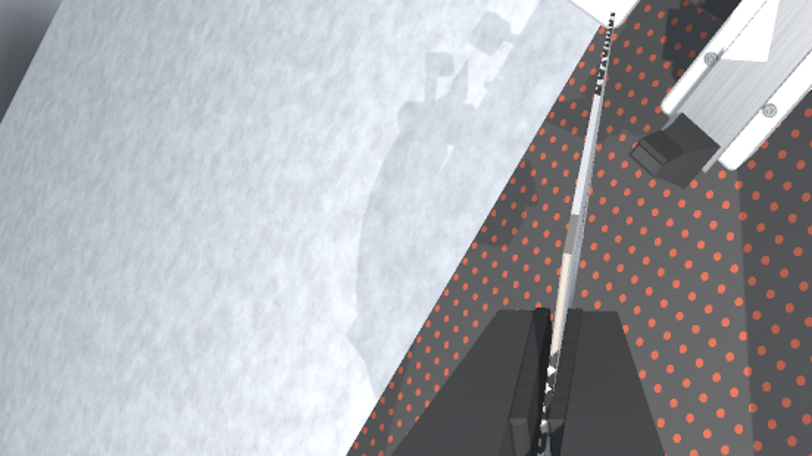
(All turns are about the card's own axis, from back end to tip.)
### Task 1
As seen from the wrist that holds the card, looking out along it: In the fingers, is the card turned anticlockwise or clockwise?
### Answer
Clockwise
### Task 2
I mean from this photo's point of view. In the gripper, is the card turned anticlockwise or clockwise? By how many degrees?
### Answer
Clockwise, 9°
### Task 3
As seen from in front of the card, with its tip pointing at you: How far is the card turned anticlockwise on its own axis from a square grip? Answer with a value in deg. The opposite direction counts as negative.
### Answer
9
